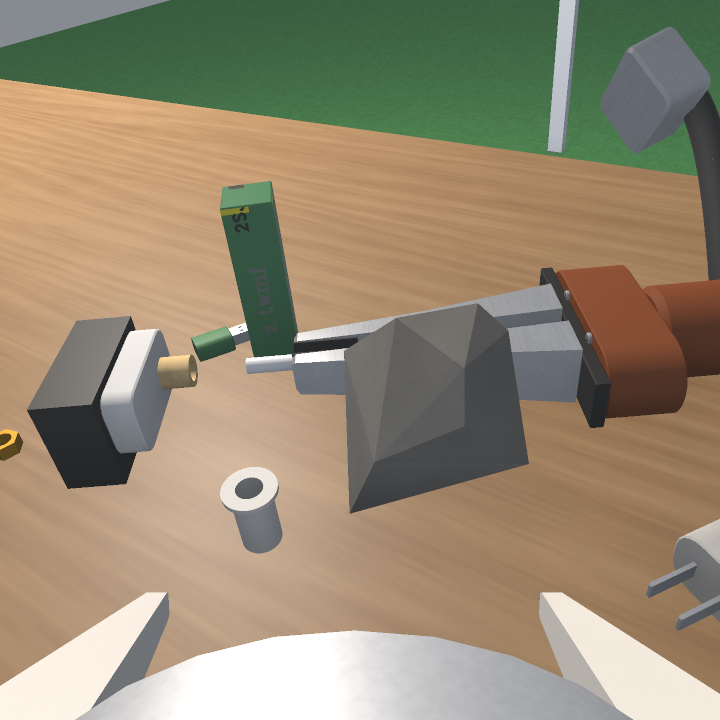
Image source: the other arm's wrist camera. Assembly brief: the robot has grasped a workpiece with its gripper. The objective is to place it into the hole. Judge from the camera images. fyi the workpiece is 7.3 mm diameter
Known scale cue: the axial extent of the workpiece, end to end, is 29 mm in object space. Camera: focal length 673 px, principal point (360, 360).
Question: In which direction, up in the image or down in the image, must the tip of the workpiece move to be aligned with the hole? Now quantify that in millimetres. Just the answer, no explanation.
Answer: 0 mm
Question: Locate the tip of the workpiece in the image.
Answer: (247, 366)
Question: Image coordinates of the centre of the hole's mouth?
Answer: (193, 370)
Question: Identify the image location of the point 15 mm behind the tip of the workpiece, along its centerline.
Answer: (279, 363)
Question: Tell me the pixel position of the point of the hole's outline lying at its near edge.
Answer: (190, 370)
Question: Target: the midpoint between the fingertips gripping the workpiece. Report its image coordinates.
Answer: (295, 363)
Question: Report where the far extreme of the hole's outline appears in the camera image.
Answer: (195, 370)
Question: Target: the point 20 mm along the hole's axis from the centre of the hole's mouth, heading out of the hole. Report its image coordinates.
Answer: (236, 367)
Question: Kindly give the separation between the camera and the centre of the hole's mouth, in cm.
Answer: 31.9 cm
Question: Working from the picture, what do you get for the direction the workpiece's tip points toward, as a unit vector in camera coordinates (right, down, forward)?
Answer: [-1.00, 0.08, 0.03]
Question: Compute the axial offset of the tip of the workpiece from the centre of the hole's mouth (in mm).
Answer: 25 mm
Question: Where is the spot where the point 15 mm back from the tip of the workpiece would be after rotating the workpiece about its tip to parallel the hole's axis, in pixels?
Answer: (279, 363)
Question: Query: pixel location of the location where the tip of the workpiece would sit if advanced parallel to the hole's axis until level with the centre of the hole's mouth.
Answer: (193, 370)
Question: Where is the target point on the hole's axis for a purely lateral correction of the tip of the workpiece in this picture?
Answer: (247, 366)
